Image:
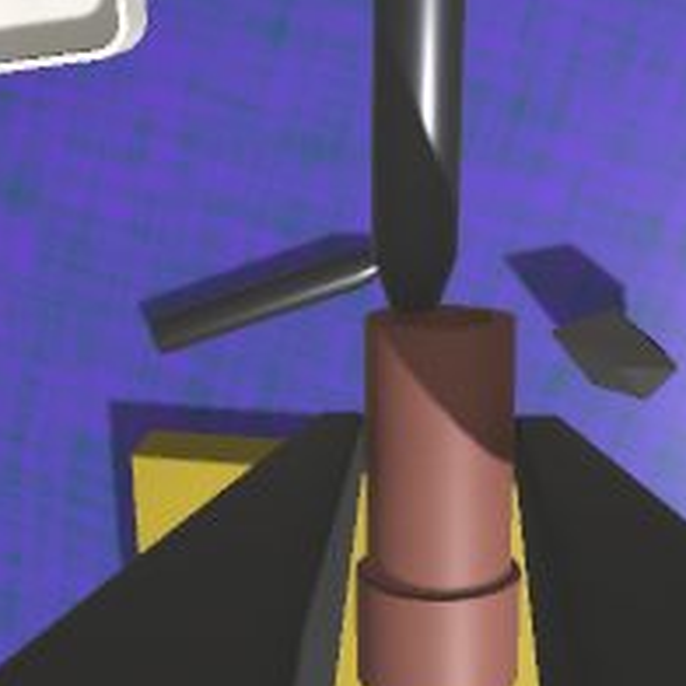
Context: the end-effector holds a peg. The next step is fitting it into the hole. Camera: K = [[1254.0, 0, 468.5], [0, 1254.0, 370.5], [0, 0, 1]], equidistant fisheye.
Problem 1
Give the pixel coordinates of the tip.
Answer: [413, 303]

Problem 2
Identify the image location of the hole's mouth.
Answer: [440, 317]

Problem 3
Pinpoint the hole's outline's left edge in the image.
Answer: [389, 316]

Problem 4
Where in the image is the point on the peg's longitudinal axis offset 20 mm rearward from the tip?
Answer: [416, 162]

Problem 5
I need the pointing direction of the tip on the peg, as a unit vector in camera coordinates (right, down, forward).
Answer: [-0.03, 0.91, 0.41]

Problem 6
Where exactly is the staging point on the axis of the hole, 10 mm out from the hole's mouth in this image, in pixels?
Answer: [441, 242]

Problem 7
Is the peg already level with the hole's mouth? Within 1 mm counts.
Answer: Yes

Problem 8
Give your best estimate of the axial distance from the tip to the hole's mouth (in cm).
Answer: 0.09 cm

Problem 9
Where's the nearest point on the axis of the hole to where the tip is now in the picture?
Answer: [441, 311]

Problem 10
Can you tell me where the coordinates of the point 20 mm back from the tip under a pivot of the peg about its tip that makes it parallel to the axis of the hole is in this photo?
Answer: [415, 157]

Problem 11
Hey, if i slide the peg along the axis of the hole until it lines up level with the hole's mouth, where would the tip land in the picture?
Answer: [413, 309]

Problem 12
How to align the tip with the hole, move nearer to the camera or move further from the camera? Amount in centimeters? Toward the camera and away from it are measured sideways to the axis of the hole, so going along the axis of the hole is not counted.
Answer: Can't tell exactly from this view: probably between 0.80 cm nearer and 0.30 cm further. I'd look again from closer, or from another side.

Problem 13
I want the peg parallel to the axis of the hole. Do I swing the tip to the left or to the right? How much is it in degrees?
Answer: Right, 0.4°

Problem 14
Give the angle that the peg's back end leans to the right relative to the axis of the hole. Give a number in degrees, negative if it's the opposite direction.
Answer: 0.4

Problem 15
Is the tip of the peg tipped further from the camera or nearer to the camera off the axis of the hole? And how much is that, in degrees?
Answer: Further, 11.6°

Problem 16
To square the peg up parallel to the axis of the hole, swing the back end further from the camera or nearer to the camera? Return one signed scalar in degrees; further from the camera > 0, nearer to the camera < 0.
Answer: 11.6

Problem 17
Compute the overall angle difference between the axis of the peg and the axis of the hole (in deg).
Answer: 11.6°
